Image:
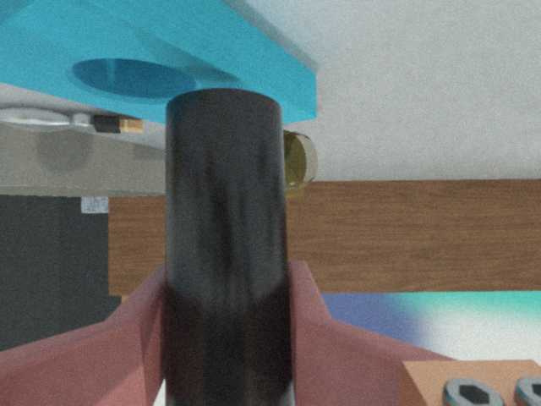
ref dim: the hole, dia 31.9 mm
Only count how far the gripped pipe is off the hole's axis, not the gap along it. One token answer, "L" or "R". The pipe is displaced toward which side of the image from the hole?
R

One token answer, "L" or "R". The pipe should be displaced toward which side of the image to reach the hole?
L

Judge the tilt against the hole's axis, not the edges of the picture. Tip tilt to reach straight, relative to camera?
5.9° toward the camera.

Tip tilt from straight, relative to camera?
5.9° away from the camera.

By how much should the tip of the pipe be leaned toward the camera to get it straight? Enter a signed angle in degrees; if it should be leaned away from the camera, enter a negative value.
5.9°

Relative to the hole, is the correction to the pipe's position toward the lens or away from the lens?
Away from the lens

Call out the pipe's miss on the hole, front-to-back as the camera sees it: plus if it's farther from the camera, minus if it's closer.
-15.4 mm
